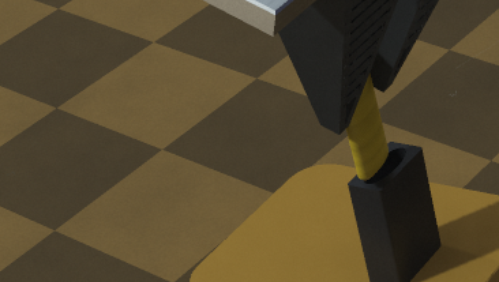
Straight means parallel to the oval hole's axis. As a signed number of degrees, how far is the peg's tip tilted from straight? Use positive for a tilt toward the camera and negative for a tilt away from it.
+3°
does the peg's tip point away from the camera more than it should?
no
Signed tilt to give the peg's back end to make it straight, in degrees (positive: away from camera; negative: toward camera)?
-3°
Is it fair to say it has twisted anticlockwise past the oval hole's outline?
Yes
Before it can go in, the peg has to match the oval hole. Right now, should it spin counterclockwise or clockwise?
clockwise
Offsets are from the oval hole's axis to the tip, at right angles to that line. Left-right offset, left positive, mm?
2.6 mm
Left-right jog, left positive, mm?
-2.6 mm
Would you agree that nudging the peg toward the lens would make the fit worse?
Yes
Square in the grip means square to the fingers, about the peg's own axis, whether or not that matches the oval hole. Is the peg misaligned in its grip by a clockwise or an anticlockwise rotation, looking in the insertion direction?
Anticlockwise
